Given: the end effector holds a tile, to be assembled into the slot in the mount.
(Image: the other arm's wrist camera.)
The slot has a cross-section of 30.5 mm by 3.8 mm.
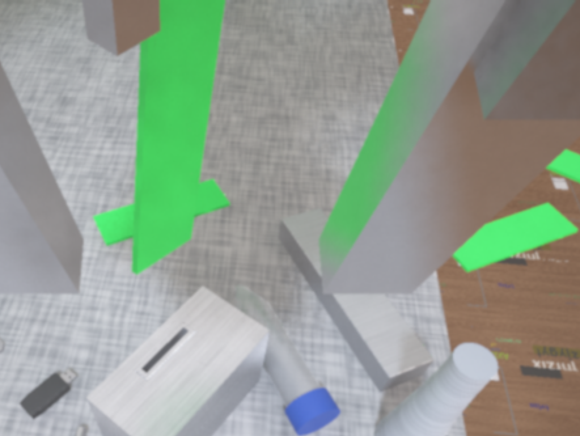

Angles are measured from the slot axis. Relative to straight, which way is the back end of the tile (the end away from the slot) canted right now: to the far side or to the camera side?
Far side
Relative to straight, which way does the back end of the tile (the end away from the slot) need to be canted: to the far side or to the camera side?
Camera side
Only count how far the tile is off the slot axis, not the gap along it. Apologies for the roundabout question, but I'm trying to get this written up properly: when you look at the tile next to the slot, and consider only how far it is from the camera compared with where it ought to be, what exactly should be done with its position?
Move it farther from the camera
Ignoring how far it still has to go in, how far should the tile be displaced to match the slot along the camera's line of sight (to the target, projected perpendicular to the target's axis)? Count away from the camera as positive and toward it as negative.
+2 mm
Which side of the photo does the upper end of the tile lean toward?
The right.
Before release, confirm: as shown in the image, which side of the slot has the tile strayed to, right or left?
Right
